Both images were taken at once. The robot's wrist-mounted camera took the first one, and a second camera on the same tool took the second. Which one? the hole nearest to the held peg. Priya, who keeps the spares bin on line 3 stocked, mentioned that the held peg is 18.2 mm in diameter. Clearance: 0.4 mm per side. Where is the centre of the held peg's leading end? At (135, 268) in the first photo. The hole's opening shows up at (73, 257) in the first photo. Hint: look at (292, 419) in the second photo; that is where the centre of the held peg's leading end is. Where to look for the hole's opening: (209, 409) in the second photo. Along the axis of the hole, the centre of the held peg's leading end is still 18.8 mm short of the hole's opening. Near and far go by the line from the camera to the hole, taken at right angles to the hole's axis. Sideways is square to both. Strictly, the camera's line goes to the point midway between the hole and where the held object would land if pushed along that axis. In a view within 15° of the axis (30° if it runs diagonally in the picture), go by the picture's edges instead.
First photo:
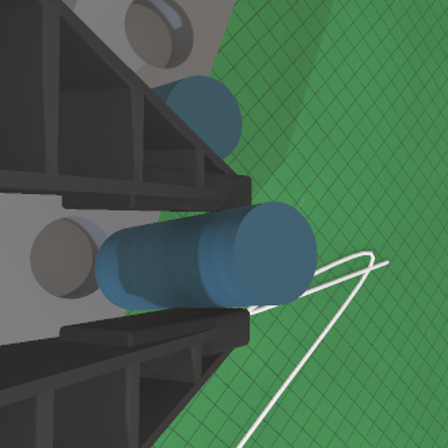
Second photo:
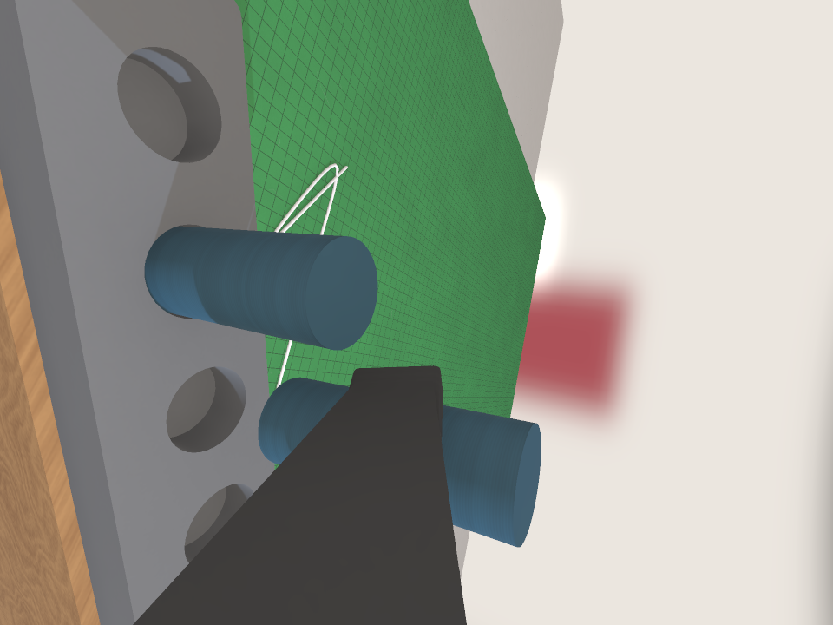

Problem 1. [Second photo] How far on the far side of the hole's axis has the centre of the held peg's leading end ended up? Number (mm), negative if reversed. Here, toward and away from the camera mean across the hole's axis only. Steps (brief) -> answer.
The second photo: leading end at (292, 419), hole at (209, 409)
The first photo: leading end at (135, 268), hole at (73, 257)
Let g be the gap along the axis, d the offset away from the second photo's camera, and s the offset downward in the second photo
s ≈ -3.7 mm
In the second photo it looks 15.9 mm out along the axis: 0.65 g + 0.76 d + 0.02 s = 15.9
In the first photo it looks 2.3 mm across the axis (down is positive): 0.86 d + 0.52 s = 2.3
Solving: g = 18.8 mm, d = 4.9 mm
Answer: 4.9

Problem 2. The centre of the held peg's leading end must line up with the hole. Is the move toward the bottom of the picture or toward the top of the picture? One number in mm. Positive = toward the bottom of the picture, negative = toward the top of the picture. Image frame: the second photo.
3.7

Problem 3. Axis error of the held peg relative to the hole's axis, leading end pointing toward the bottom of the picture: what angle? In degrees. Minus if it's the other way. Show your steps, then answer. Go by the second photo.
Leading end at (292, 419)
50 mm back along its center line: (528, 482)
If it were straight, that would be at (526, 501)
The difference has a component of 17.7 px toward the top of the picture
At about 6.77 px/mm, that's 17.7 / 6.77 = 2.6 mm
Its tail end leans asin(2.6 / 50) = 3° that way, so its leading end points toward the bottom of the picture
Answer: 3
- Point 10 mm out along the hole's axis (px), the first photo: (92, 257)
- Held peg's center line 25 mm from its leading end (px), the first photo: (198, 261)
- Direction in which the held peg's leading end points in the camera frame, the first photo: [-0.74, 0.10, 0.67]
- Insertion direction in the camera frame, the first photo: [-0.72, 0.03, 0.69]
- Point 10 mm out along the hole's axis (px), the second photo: (240, 420)
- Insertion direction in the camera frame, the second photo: [-0.88, -0.14, 0.45]
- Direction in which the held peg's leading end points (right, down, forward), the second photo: [-0.88, -0.07, 0.47]
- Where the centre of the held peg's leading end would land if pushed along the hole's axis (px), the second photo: (233, 399)
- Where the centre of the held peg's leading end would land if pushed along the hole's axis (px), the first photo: (97, 267)

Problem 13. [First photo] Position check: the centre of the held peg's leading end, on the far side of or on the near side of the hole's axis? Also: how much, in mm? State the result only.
5.8 mm to the far side

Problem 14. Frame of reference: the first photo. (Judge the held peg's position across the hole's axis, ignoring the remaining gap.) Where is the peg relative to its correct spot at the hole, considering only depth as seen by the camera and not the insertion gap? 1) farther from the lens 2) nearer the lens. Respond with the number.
1

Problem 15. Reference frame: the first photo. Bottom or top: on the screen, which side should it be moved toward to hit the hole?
top
